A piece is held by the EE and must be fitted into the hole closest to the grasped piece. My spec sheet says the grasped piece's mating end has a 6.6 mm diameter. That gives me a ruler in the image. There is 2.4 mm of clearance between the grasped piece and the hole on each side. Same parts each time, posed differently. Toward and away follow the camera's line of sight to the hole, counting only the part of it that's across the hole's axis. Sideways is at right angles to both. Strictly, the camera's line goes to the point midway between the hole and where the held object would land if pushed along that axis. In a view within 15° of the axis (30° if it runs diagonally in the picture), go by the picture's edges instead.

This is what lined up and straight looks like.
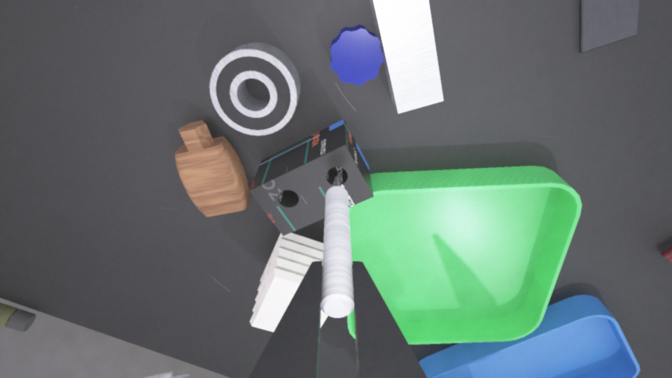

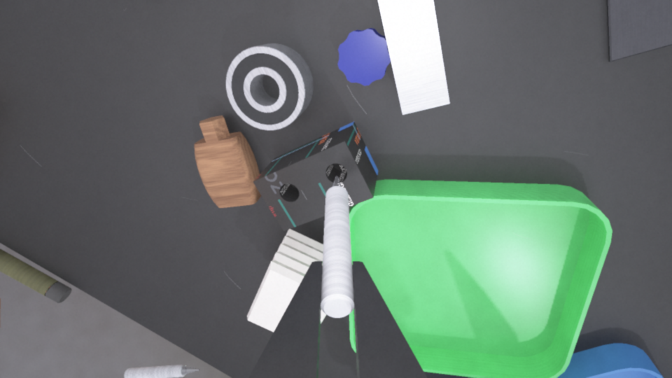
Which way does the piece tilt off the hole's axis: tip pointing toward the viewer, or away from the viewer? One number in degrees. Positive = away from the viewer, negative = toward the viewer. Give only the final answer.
-0.9

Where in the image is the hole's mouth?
[336, 173]

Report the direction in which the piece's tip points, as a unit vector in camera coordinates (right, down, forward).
[0.00, -0.51, 0.86]

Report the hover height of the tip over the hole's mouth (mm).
1.8

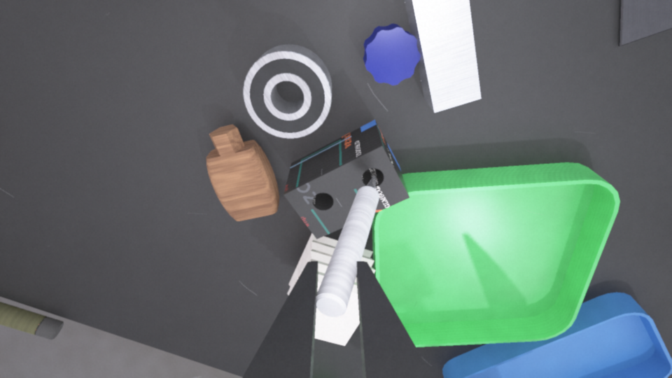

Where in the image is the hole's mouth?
[372, 178]

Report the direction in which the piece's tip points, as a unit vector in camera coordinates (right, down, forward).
[0.25, -0.51, 0.82]

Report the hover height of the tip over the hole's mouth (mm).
0.3

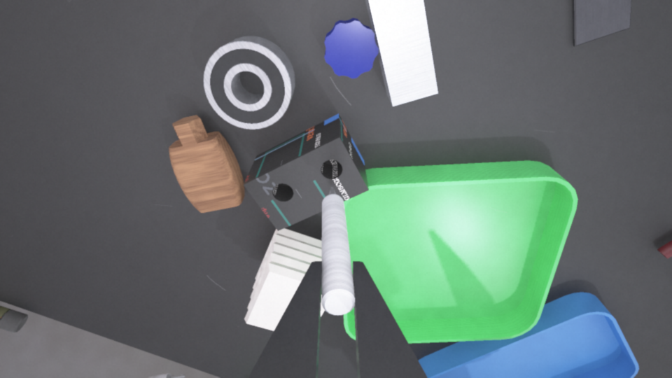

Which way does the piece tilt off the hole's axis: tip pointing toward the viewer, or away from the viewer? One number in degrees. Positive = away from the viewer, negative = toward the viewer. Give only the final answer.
4.4

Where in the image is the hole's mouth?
[331, 169]

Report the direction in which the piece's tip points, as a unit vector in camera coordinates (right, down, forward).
[-0.03, -0.43, 0.90]

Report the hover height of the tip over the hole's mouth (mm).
2.0

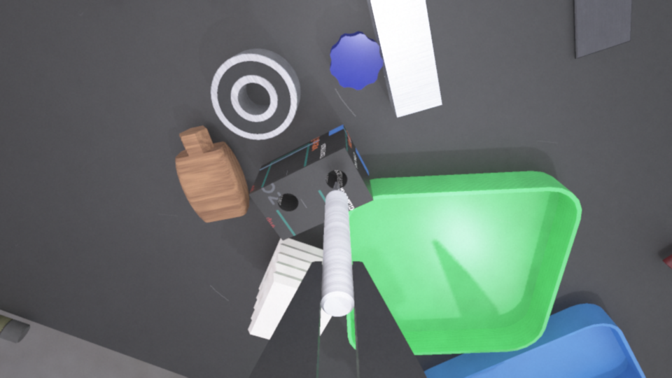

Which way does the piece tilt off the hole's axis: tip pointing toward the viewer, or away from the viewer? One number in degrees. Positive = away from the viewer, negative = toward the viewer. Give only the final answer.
0.2

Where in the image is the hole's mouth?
[336, 179]

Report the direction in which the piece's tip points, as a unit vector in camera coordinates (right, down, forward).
[0.00, -0.47, 0.88]

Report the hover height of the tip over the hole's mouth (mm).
0.3

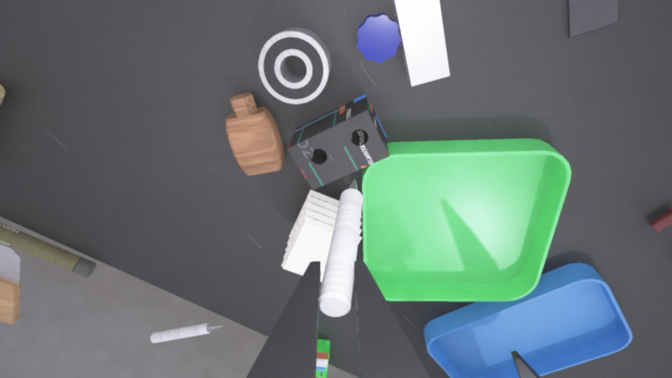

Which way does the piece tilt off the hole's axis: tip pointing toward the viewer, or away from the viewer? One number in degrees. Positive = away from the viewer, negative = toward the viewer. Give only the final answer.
0.9

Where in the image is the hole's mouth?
[359, 137]

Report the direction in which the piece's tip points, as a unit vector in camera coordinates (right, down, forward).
[0.12, -0.49, 0.87]

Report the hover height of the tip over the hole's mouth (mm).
48.7
